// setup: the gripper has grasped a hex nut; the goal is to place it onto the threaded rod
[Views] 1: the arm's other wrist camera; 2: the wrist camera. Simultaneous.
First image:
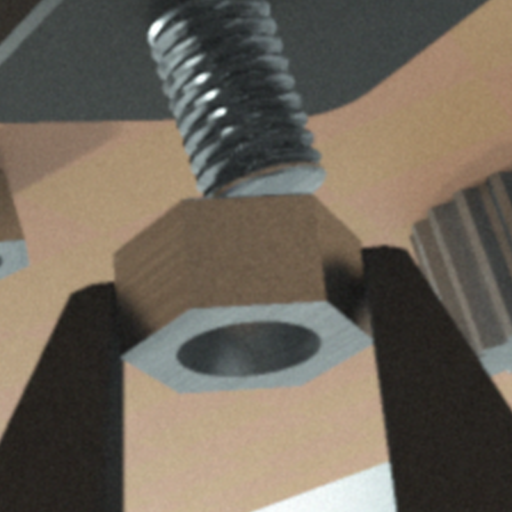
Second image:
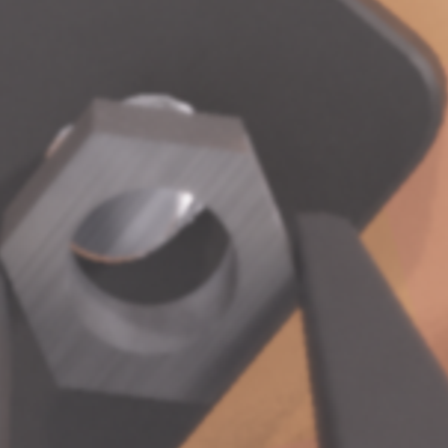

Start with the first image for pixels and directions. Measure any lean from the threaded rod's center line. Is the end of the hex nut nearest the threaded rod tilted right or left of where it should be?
right
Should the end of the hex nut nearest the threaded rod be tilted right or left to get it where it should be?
left
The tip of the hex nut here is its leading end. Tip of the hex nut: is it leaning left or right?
Right.
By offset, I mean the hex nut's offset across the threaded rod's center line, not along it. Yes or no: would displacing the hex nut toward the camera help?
No
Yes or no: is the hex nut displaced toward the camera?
Yes
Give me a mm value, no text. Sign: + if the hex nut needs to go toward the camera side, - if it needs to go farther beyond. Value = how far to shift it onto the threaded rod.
-2.1
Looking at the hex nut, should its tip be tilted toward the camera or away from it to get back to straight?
toward
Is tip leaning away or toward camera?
away
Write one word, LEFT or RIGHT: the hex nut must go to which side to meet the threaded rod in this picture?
RIGHT
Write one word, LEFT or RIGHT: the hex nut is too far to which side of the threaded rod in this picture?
LEFT
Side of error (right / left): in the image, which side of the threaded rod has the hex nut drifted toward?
Left
